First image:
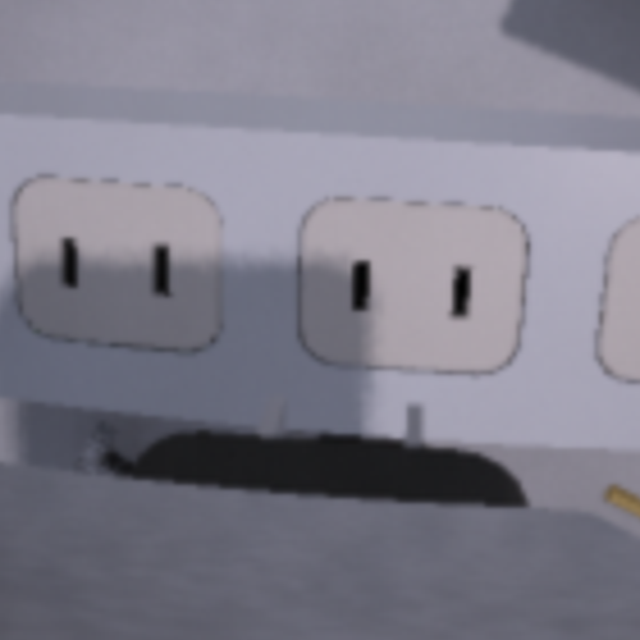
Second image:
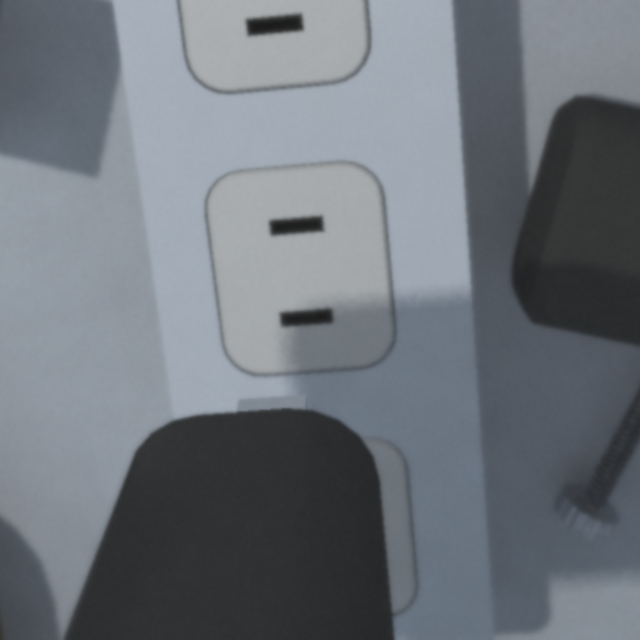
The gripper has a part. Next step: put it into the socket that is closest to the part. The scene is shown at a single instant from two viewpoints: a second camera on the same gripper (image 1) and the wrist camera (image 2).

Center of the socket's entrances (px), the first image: x=411, y=289
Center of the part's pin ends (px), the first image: x=345, y=428
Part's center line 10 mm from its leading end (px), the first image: x=336, y=483
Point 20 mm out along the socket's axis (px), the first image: x=403, y=356
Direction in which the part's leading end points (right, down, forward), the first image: [0.06, -0.23, 0.97]
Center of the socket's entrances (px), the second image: x=301, y=272
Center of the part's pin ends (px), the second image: x=280, y=463
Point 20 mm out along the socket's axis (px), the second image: x=294, y=336
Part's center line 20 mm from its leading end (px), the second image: x=264, y=599
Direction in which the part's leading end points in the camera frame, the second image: [0.05, -0.24, 0.97]
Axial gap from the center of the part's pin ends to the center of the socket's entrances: 38.9 mm
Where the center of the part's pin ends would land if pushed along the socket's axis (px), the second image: x=297, y=305
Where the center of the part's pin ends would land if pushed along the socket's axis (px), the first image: x=375, y=280
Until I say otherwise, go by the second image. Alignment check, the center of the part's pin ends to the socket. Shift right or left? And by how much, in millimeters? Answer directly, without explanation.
0.0 mm
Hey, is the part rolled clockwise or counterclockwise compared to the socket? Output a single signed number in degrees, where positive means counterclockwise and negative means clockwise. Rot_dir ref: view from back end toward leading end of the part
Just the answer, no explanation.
0
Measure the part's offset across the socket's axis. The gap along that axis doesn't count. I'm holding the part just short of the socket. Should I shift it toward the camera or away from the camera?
I should shift it toward the camera.
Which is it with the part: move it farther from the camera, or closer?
Move it closer to the camera, 4.6 mm.
